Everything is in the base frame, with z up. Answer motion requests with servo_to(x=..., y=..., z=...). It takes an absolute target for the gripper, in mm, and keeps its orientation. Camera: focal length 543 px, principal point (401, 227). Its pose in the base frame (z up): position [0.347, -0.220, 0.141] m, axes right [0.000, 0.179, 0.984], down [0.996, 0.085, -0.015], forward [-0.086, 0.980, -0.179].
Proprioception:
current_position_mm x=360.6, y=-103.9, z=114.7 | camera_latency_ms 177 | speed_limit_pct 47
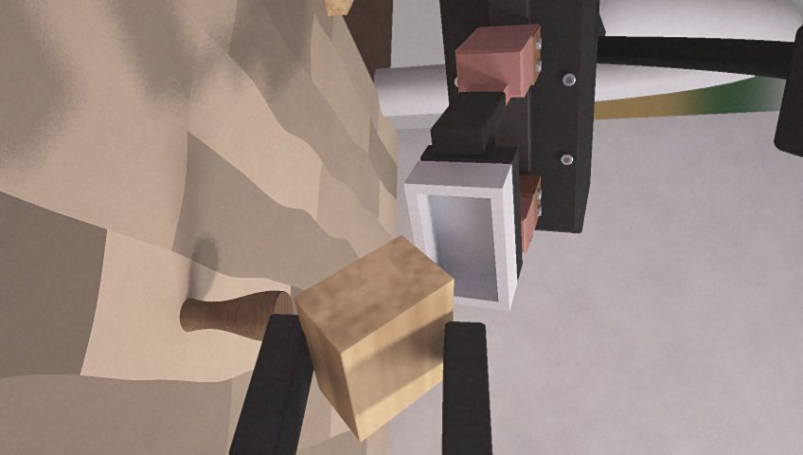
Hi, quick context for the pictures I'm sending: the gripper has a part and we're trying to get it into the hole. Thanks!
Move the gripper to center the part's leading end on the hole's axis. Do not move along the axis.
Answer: servo_to(x=368.8, y=-95.9, z=112.0)
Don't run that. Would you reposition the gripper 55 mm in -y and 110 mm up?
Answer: servo_to(x=360.6, y=-158.9, z=224.7)
